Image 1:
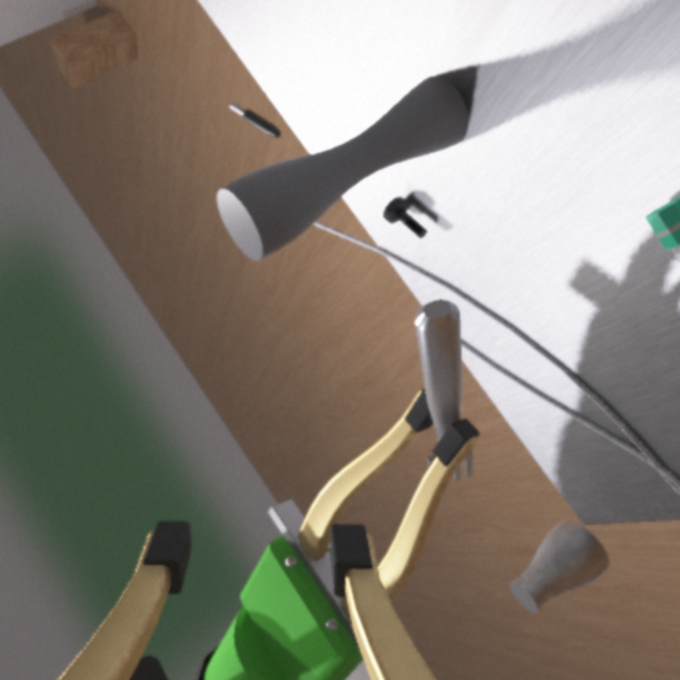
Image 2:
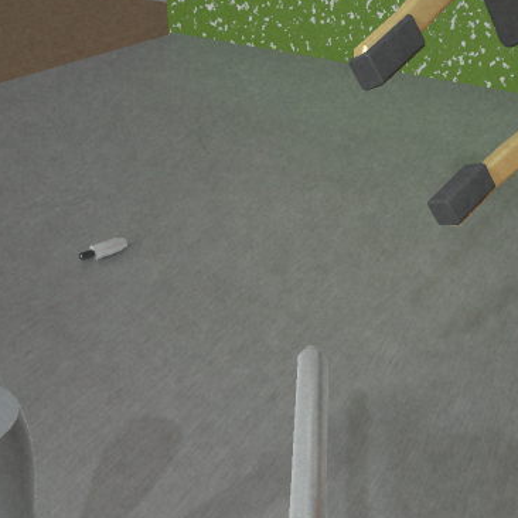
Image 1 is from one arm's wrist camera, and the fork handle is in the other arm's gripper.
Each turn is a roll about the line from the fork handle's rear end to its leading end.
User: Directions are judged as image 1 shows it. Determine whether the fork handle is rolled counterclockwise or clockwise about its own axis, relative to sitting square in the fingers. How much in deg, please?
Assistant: Clockwise, 22°

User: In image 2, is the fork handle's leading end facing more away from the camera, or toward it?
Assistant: Away

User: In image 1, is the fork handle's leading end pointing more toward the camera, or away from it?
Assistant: Toward
